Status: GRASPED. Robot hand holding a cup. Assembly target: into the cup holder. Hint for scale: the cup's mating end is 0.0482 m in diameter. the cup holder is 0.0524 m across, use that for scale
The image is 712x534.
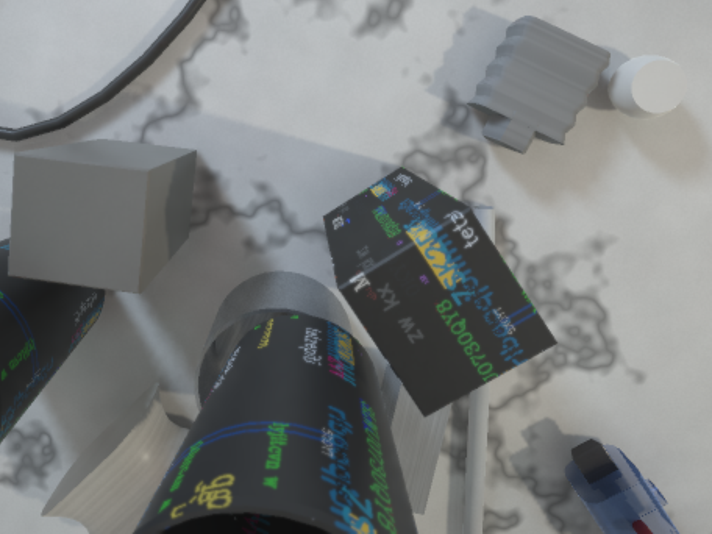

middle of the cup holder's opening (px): [277, 389]
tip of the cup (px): [300, 387]
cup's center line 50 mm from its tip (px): [284, 515]
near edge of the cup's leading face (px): [303, 314]
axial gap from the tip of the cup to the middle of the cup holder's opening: 3.8 mm
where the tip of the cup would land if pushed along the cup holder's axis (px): [300, 381]
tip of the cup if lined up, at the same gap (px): [277, 396]
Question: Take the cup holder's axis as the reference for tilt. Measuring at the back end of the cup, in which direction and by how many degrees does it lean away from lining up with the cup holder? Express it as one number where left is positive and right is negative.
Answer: +4.0°
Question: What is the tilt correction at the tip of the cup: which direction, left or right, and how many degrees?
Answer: Left, 4.0°
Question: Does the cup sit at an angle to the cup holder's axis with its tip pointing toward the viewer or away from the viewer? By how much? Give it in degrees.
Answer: toward, 0.5°
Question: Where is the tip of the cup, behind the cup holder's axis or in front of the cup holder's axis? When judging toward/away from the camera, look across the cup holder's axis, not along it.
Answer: in front
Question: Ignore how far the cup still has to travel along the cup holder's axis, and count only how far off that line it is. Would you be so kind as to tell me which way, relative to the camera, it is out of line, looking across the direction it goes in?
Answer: Toward the camera
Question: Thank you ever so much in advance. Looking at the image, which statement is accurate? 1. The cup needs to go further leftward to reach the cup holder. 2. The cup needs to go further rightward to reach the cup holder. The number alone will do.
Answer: 1
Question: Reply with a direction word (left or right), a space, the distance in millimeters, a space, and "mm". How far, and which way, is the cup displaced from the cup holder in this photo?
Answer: right 7.3 mm
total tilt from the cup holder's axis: 4.1°
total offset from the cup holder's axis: 8.1 mm
